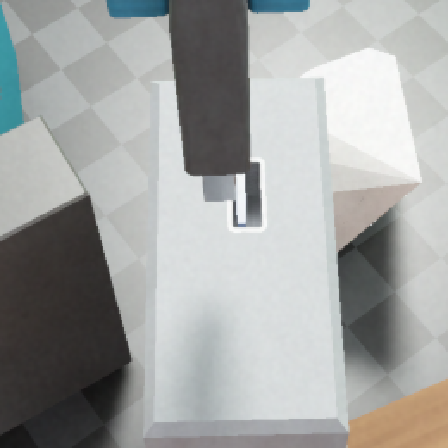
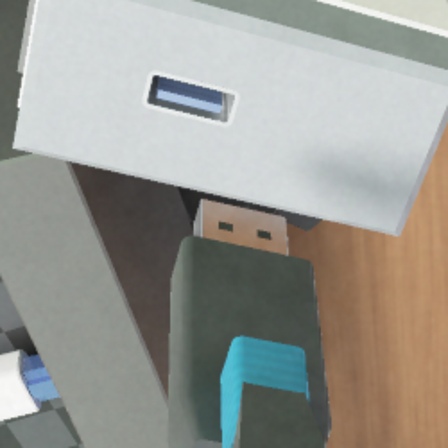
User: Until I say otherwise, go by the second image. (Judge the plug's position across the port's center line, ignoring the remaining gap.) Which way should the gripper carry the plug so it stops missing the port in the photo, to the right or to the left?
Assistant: It should carry it to the left.
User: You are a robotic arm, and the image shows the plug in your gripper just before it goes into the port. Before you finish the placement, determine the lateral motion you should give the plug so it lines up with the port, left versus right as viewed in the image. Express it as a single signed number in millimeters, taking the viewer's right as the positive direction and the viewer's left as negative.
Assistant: -6.5 mm
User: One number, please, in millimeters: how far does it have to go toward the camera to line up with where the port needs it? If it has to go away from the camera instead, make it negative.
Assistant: +5.8 mm
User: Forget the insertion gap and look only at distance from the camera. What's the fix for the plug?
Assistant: Move it toward the camera.
